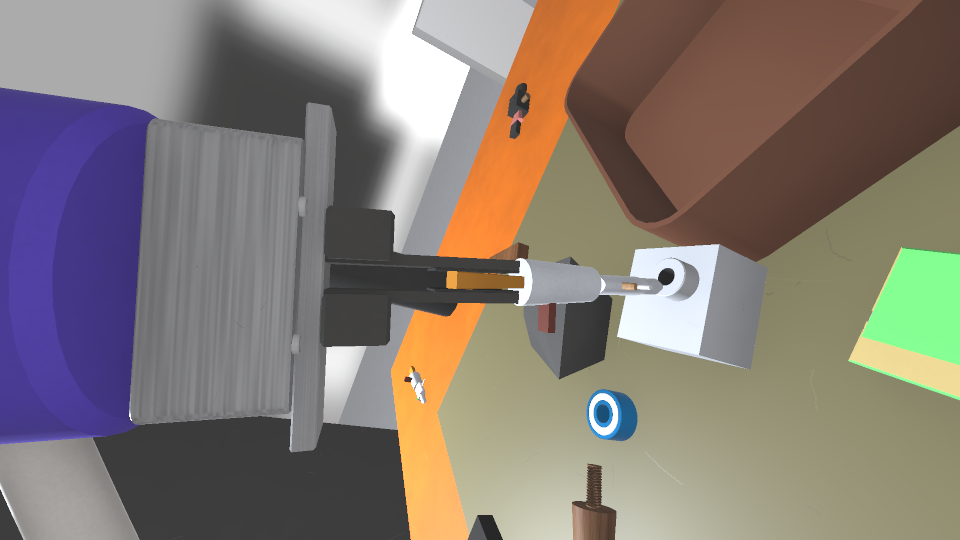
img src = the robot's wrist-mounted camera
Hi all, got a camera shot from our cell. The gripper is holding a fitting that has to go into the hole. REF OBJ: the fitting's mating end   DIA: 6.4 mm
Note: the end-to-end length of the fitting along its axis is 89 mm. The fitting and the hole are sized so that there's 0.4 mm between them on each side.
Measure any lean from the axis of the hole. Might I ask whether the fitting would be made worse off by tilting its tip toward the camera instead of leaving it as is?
No
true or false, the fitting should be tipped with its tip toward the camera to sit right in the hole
true
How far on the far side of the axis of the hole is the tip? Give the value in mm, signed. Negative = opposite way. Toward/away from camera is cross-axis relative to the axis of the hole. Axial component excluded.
-1.7
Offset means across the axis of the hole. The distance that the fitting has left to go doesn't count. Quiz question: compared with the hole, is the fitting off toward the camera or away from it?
Toward it
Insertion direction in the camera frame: [0.88, 0.27, 0.40]
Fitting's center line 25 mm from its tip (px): (612, 285)
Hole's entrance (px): (666, 276)
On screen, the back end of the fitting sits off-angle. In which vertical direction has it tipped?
Down
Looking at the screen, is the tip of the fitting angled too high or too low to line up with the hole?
Too high
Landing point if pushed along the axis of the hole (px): (664, 288)
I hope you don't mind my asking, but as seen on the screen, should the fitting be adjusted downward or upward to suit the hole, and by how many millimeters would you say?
Upward, 4.8 mm
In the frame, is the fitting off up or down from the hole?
down
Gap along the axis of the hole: 2.9 mm
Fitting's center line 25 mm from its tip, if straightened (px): (614, 269)
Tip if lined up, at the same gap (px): (661, 274)
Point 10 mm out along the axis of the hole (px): (649, 269)
